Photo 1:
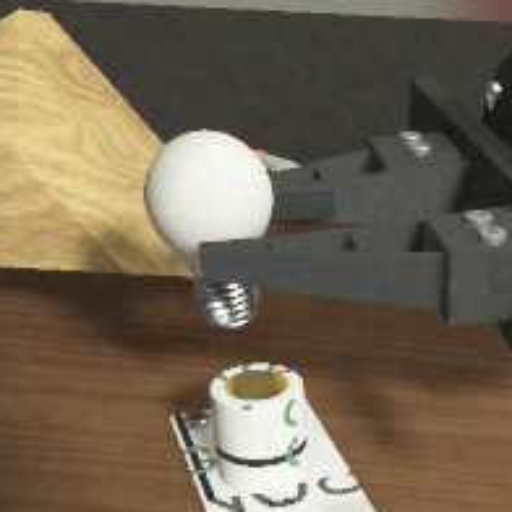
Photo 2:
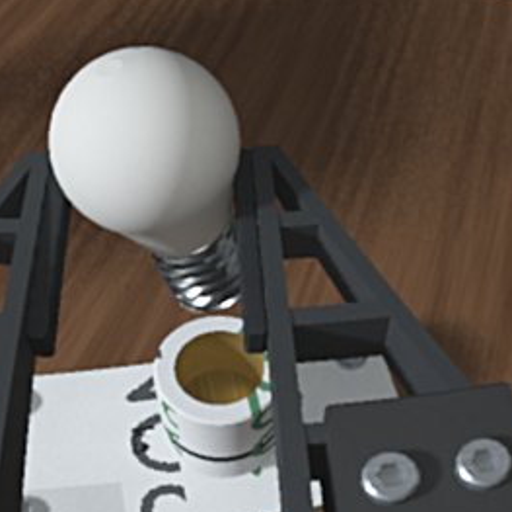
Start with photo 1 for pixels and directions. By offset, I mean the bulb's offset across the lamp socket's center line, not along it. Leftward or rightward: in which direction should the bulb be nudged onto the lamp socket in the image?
Rightward
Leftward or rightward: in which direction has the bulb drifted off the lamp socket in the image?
Leftward
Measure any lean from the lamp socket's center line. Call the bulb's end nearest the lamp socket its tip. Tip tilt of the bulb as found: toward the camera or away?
As found, the tip is tilted 17° away from the camera.
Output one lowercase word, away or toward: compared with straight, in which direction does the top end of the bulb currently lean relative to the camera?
toward
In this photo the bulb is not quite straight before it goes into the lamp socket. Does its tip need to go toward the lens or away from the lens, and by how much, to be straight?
Toward the lens, 17°
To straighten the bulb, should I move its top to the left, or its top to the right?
Top to the right
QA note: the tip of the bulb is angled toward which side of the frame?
Right
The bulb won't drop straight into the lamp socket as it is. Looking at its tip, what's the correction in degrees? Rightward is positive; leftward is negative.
-4°
